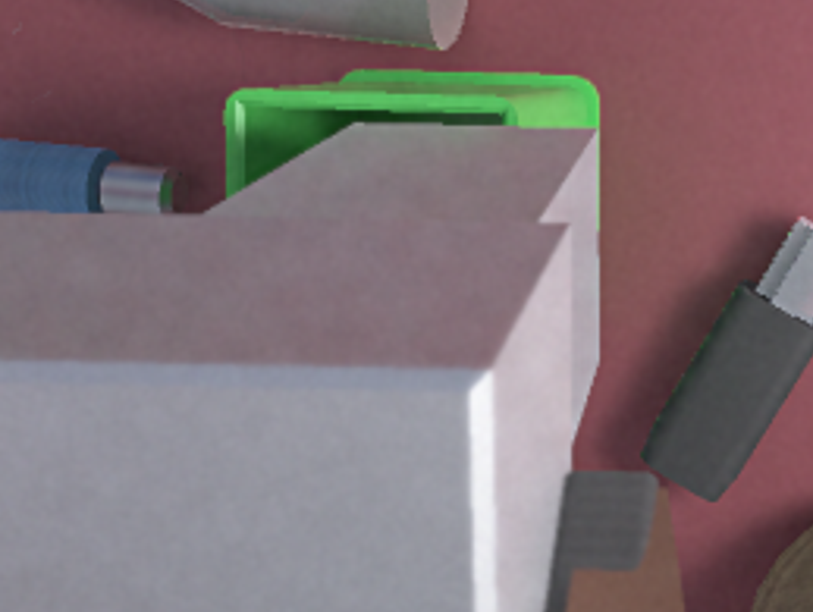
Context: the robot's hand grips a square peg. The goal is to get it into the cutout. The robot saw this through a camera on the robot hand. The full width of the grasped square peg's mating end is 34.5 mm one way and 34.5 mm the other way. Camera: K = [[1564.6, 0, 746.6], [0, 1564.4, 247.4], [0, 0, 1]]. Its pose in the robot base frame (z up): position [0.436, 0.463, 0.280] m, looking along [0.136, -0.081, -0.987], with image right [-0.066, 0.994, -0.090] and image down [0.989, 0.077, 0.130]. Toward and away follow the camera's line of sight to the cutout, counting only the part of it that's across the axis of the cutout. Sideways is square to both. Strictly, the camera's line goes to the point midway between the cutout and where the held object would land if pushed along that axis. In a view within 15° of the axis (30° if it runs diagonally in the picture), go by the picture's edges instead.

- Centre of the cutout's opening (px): (371, 242)
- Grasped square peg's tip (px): (478, 244)
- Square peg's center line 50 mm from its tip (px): (402, 343)
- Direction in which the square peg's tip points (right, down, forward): [0.00, -0.23, 0.97]
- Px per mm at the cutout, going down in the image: 6.8
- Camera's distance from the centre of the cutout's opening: 23.9 cm
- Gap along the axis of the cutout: 6.4 mm
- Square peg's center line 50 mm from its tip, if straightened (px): (362, 301)
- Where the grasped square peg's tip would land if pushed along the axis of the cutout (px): (490, 238)
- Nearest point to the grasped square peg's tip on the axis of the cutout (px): (356, 247)
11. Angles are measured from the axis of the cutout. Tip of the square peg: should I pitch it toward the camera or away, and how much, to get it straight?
Toward, 2°
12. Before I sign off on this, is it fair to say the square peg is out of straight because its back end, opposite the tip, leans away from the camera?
No
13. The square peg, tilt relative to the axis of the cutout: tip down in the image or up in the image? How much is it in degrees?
Up, 7°
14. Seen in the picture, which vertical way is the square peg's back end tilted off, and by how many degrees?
Down, 7°
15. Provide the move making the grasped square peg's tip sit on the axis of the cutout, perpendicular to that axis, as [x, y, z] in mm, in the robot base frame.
[1.9, -18.0, 0.0]
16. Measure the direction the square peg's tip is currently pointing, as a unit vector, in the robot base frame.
[-0.09, -0.09, -0.99]
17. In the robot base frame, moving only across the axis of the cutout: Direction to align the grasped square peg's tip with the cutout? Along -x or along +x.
+x
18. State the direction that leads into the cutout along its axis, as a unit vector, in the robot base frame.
[0.00, 0.00, -1.00]
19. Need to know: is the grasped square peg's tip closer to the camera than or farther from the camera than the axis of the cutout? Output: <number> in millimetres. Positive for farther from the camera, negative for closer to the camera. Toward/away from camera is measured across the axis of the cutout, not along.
-16.9
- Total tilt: 7°
